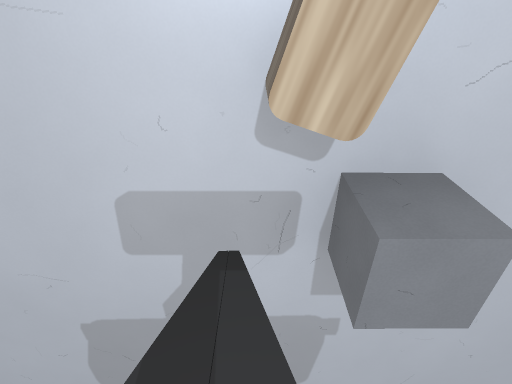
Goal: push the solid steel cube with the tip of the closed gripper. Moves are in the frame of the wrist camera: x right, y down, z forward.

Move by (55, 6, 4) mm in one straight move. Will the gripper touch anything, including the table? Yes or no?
Yes

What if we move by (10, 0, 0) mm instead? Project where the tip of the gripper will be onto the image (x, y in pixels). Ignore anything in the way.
(257, 265)
